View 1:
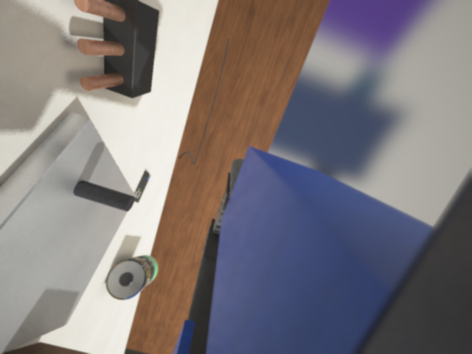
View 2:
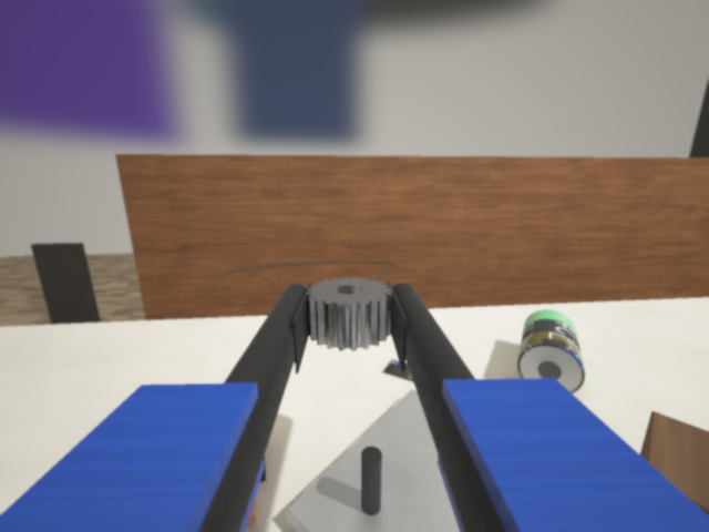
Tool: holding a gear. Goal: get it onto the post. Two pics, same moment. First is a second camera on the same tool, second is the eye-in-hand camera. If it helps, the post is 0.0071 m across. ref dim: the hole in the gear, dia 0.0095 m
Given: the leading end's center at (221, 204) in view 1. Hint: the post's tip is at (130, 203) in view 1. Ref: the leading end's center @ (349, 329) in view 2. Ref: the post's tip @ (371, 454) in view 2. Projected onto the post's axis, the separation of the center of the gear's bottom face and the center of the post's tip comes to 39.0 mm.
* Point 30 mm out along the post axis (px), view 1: (196, 224)
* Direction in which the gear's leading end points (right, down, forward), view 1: [-0.94, -0.32, -0.09]
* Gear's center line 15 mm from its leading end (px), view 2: (349, 289)
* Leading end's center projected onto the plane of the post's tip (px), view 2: (350, 423)
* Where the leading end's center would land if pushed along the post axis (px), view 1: (148, 180)
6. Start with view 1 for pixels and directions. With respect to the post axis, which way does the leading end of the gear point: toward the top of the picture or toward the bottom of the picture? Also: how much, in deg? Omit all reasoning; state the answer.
0°
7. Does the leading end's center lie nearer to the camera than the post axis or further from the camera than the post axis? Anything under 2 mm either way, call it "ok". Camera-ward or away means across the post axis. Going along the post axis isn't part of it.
Further
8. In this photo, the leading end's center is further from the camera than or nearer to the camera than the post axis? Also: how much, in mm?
Further, 10 mm
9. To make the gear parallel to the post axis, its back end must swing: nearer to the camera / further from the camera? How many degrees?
Further, 1°
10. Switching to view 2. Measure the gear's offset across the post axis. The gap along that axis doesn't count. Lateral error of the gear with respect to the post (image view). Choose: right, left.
Left
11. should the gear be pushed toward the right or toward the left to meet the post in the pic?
toward the right
